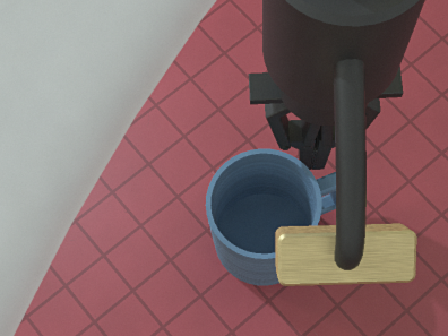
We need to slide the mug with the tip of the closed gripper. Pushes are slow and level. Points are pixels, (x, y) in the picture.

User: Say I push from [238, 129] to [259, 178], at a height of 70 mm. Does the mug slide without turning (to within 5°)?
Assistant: Yes.
